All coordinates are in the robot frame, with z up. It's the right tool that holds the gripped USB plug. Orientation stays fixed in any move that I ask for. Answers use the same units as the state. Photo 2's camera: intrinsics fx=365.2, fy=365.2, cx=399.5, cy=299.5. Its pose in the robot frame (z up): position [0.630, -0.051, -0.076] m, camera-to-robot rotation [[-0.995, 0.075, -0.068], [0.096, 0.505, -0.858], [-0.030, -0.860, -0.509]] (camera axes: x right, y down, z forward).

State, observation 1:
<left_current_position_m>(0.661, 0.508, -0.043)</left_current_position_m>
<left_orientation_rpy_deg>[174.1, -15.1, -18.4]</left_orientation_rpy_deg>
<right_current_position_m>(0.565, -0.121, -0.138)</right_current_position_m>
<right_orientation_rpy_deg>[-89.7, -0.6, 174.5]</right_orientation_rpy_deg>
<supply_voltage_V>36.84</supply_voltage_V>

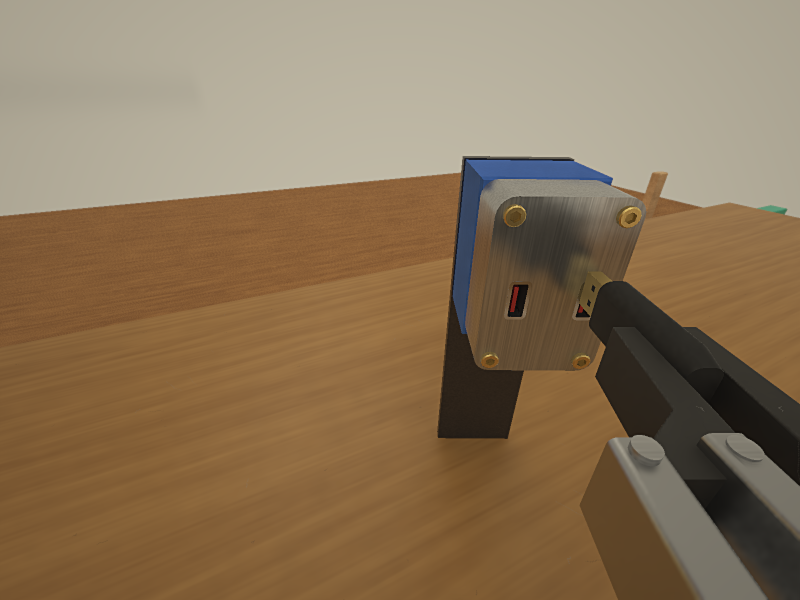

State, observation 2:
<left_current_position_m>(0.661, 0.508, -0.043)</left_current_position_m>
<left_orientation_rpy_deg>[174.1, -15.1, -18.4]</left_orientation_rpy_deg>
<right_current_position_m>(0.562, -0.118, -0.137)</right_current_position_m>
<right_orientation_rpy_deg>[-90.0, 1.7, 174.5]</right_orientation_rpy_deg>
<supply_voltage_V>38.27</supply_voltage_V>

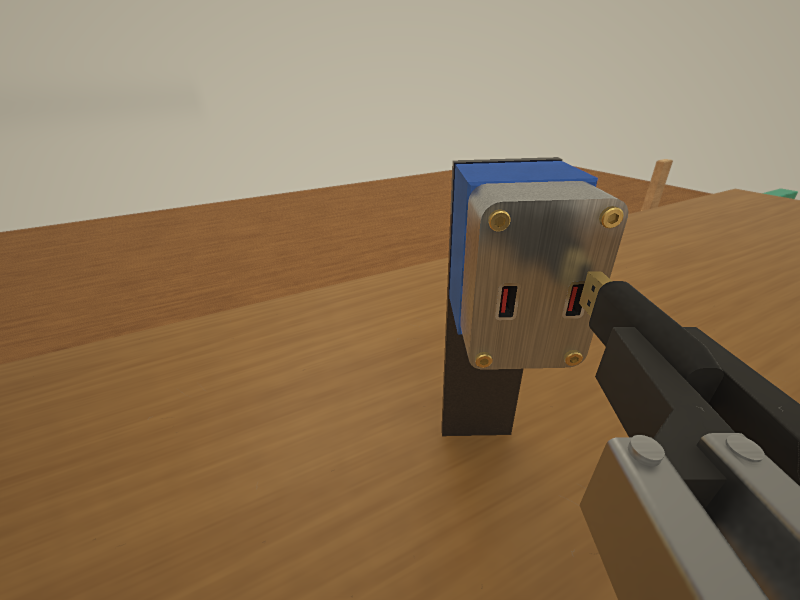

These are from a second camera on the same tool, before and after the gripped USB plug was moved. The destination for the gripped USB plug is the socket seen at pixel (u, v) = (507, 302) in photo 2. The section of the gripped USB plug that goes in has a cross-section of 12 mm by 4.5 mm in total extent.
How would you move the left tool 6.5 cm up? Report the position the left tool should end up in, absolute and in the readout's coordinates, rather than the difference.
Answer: (0.661, 0.508, 0.022)
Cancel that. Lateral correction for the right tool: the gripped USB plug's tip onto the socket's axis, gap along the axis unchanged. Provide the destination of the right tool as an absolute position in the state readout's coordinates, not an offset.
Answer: (0.587, -0.120, -0.144)
